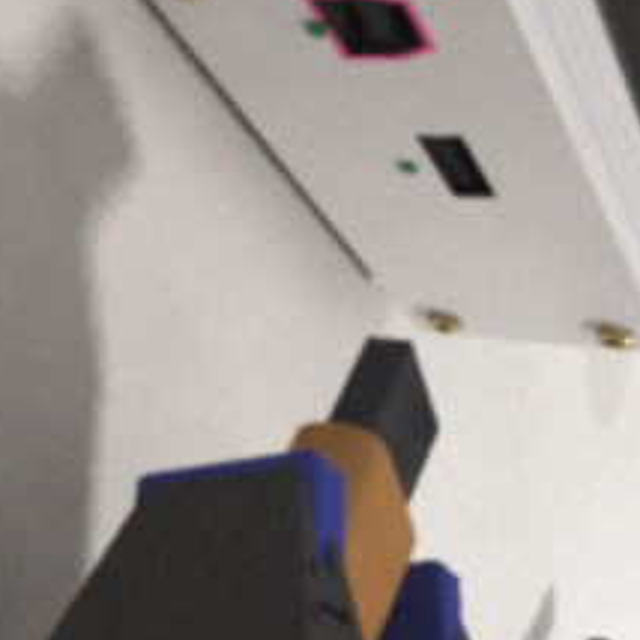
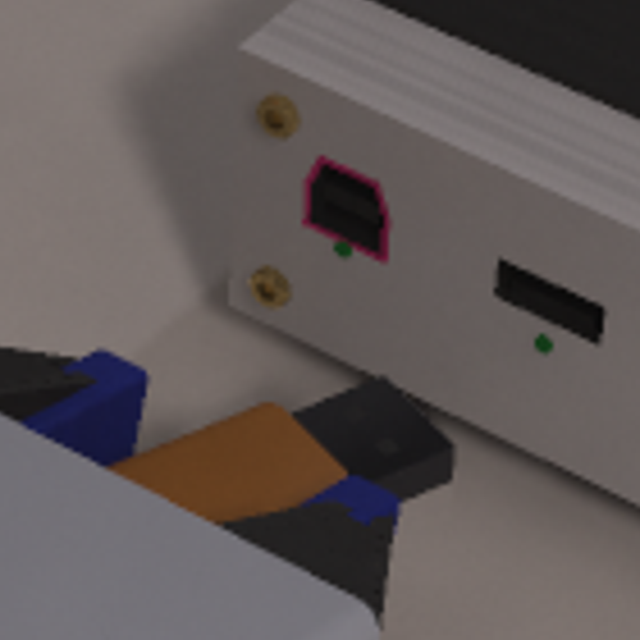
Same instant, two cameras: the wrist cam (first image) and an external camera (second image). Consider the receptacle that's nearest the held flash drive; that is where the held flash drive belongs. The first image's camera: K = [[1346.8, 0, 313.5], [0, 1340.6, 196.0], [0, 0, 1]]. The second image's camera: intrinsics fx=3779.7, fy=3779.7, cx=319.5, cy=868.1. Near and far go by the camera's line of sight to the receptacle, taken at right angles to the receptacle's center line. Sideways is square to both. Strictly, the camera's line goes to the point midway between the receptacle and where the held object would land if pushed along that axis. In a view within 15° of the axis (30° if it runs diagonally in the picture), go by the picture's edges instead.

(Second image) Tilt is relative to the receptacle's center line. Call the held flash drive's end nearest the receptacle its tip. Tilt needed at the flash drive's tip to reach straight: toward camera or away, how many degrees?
Away, 10.7°
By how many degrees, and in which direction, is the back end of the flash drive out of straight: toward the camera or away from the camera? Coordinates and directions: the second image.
10.7°, away from the camera
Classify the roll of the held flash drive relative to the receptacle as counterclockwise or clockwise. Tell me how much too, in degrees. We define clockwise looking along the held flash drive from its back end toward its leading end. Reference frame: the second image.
0.2° clockwise
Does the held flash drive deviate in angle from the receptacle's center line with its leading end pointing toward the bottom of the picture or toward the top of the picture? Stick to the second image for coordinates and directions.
down
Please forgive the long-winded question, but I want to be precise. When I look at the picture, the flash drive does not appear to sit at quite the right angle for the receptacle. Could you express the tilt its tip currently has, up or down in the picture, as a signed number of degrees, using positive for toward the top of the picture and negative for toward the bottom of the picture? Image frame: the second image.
-18.5°
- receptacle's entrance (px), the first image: (457, 167)
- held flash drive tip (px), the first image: (405, 382)
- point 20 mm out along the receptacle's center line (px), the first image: (412, 352)
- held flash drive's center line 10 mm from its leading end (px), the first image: (367, 465)
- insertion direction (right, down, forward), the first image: [0.25, -0.87, 0.42]
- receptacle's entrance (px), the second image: (549, 301)
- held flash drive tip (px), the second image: (419, 427)
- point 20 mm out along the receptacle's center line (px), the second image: (436, 410)
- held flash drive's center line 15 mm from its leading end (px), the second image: (286, 483)
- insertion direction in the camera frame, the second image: [0.57, -0.60, 0.57]
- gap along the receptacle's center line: 23 mm
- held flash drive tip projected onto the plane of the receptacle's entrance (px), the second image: (549, 302)
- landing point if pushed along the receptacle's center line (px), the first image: (457, 167)
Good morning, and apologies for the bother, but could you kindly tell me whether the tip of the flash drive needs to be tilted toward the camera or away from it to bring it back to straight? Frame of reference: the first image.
Toward
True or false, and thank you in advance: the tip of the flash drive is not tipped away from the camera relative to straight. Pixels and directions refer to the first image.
False
